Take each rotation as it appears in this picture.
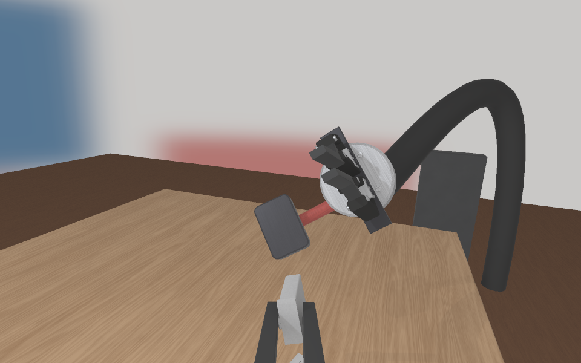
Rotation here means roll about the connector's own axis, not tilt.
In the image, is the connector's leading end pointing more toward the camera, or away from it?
Away

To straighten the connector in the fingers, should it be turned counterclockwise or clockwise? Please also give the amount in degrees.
Clockwise, 12 degrees
